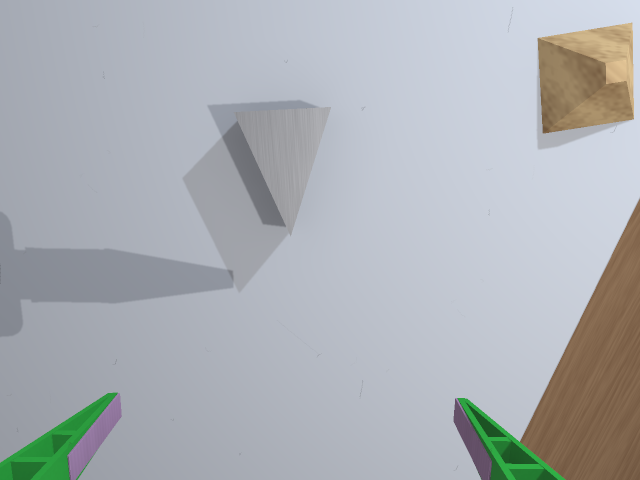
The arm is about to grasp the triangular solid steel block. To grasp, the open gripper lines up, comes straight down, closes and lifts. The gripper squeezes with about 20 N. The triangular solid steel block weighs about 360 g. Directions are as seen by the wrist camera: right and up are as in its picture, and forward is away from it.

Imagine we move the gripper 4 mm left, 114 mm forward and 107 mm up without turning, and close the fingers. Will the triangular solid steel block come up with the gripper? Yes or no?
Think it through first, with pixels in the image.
Open fingertips: (201, 144) and (388, 148)
Their height above the table: 6 mm
Way in: clear.
The fingers overlap it by 21 mm from their tips.
Width at the pads: 39 mm
Once gripped, the pads press on it about 20° from head-on.
Weight: about 360 g
Center of mass: (287, 153), 4 mm horizontally from the middle of where it's gripped
The pads can hold that.
Answer: Yes

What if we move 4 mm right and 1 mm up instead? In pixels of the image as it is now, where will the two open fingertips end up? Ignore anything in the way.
(134, 401) and (467, 406)

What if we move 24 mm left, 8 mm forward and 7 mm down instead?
(61, 416) and (377, 421)

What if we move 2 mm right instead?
(127, 404) and (460, 409)
